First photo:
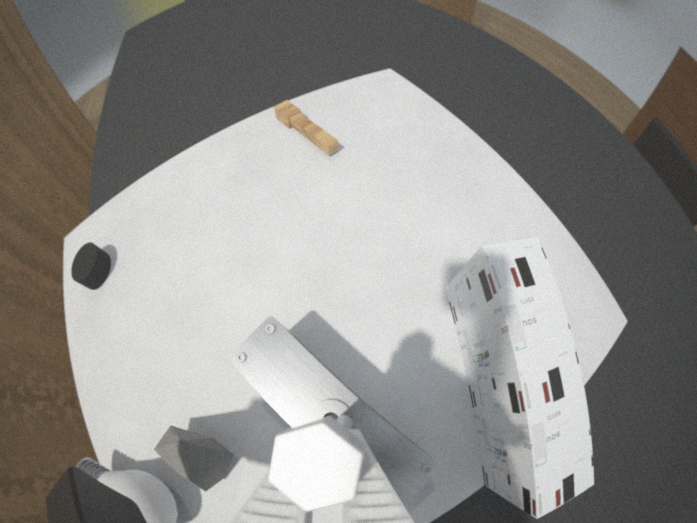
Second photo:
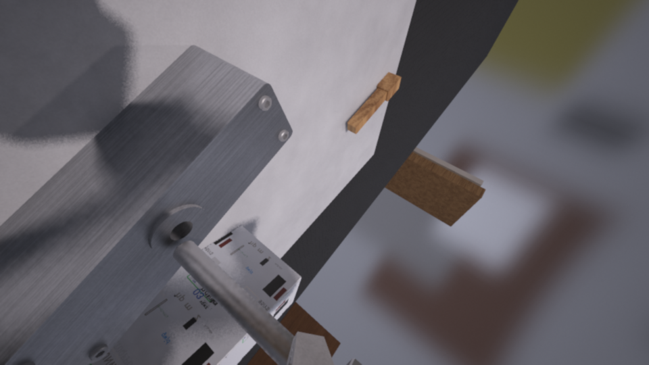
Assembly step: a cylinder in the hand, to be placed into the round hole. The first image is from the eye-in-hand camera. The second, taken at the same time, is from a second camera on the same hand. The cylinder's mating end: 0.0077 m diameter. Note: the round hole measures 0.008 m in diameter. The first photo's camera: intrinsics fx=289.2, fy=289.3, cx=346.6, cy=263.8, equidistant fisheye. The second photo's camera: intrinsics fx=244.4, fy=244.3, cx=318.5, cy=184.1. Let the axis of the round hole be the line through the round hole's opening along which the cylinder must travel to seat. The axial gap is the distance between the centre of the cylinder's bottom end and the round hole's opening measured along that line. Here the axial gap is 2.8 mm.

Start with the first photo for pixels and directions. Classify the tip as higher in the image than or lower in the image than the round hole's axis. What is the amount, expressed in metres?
lower, 0.001 m

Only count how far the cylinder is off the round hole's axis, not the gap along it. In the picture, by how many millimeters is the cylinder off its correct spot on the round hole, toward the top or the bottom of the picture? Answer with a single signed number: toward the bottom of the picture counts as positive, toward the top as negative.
+1 mm

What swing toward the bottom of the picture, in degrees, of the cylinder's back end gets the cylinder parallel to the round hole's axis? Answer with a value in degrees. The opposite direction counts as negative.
0

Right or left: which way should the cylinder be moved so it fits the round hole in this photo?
left

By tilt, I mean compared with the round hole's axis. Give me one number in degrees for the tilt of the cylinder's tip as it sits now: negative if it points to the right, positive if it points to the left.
-2°

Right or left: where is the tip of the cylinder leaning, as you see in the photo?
right
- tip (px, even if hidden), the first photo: (344,423)
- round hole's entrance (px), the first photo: (330,420)
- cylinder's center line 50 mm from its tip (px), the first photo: (330,444)
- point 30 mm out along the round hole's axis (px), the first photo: (324,430)
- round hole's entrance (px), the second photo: (181,230)
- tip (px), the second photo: (183,249)
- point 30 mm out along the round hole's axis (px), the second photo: (239,288)
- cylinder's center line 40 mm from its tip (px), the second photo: (263,328)
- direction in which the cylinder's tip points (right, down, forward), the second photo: [-0.80, -0.48, 0.37]
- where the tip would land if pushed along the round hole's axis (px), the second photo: (178,244)
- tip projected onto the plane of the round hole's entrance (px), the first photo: (344,422)

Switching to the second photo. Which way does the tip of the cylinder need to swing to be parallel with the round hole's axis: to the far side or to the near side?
near side

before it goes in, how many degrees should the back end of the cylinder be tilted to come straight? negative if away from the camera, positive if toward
-2°
